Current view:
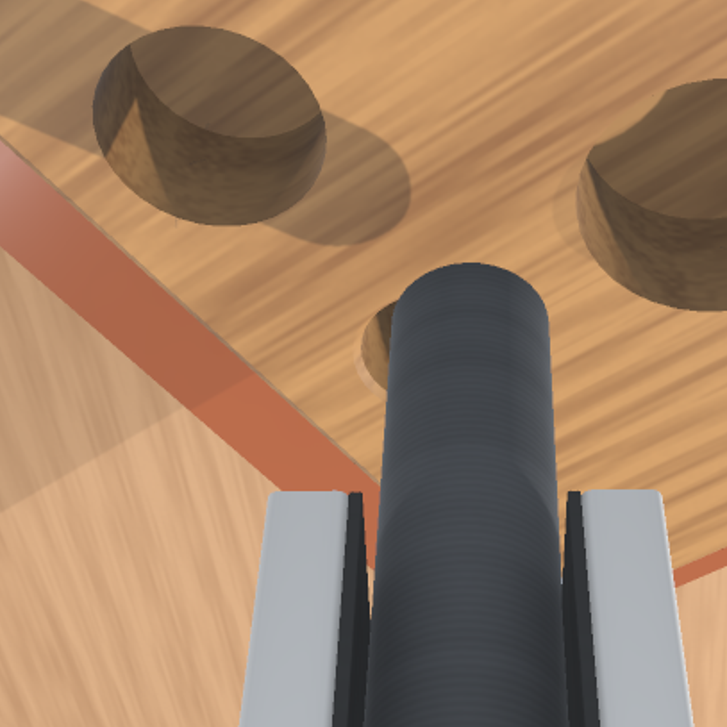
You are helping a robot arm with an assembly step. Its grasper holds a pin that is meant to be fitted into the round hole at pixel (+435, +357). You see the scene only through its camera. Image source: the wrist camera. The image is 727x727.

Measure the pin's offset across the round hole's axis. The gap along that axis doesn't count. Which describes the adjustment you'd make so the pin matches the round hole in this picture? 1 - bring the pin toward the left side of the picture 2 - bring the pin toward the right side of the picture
1
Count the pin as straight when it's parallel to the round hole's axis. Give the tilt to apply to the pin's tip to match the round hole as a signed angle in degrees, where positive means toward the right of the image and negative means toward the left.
+3°
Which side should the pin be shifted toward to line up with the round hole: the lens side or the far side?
the far side
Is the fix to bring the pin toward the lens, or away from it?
Away from the lens, 12 mm.
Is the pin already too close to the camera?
Yes
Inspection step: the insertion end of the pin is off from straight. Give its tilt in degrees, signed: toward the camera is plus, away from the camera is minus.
-2°
